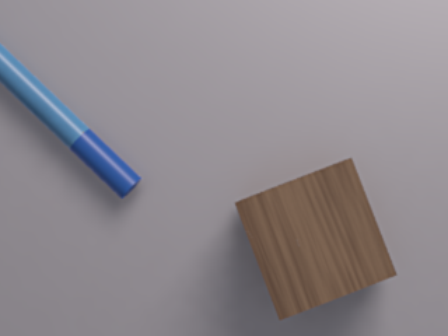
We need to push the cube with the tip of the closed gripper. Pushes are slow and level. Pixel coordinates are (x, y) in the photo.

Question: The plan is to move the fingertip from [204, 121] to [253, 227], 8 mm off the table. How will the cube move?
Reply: It slides, and turns counterclockwise by about 30° (seen from above).
